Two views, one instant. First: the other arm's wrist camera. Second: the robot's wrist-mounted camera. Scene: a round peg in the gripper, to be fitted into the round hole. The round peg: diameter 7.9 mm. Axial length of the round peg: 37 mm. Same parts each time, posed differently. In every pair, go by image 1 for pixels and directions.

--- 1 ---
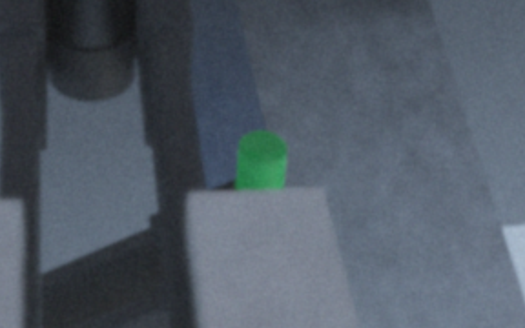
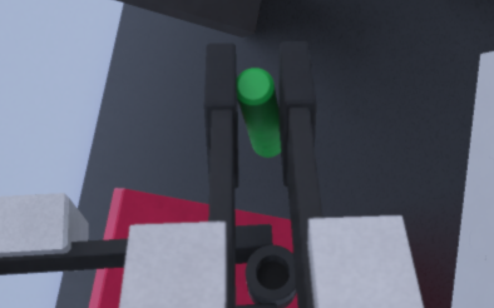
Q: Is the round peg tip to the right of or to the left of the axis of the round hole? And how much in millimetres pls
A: right, 27.6 mm
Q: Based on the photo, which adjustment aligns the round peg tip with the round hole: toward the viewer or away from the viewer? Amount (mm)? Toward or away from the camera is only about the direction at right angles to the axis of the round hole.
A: toward, 4.3 mm
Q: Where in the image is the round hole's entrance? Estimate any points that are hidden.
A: [92, 74]
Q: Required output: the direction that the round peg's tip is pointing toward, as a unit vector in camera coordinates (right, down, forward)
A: [0.01, -0.86, -0.50]

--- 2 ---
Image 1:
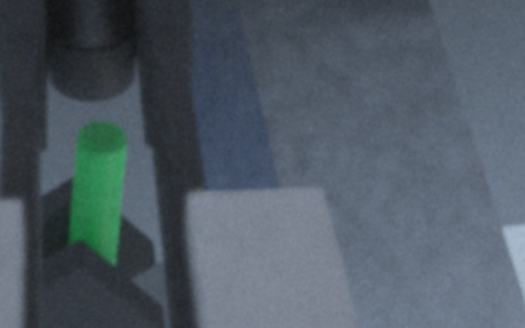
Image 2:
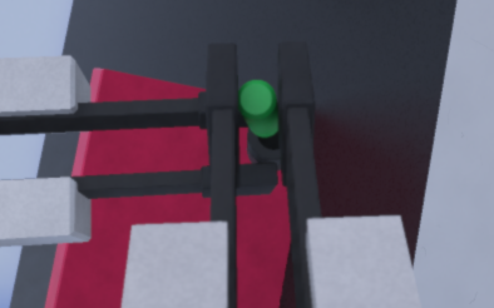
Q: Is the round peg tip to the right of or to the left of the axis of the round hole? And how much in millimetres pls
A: right, 1.5 mm
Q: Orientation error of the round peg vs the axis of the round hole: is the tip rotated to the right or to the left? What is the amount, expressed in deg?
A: right, 4°
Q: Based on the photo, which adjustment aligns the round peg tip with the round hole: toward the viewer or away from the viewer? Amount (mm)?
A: away, 2.4 mm
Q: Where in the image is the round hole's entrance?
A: [92, 74]
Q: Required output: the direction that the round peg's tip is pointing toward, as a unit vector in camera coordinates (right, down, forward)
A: [0.08, -0.86, -0.50]

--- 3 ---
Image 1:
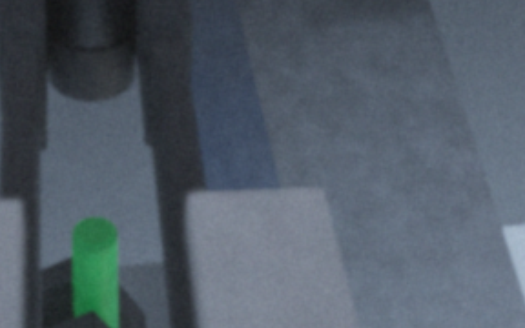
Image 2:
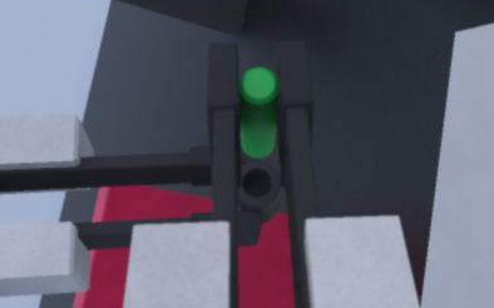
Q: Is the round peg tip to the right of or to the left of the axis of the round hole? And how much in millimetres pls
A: 0.0 mm
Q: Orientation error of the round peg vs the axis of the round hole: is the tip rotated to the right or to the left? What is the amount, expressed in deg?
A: 0°
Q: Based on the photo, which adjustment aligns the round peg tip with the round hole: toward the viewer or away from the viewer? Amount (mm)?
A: 0.0 mm
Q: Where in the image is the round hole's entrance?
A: [92, 74]
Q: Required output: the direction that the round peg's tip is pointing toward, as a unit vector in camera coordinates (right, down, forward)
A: [0.01, -0.82, -0.57]

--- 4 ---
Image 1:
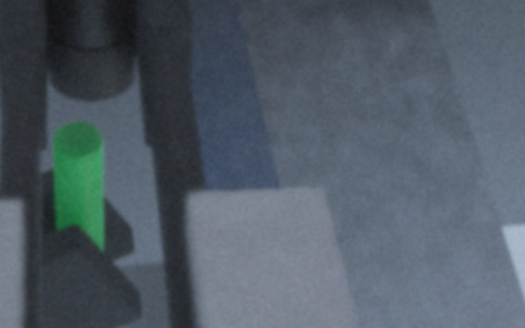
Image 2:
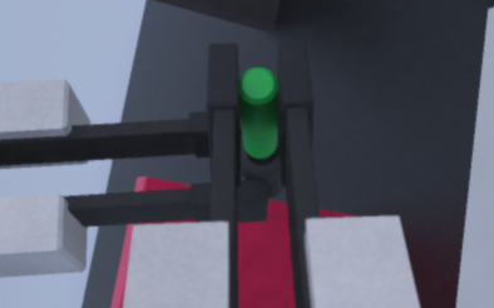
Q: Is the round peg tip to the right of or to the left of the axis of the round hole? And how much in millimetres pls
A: left, 2.5 mm
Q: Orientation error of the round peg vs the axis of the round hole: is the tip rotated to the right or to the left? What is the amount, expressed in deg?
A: 0°
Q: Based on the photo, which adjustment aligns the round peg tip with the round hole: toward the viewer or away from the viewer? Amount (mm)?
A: away, 0.2 mm
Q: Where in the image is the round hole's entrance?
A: [92, 74]
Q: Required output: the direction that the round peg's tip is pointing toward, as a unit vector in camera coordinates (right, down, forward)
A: [0.01, -0.80, -0.60]
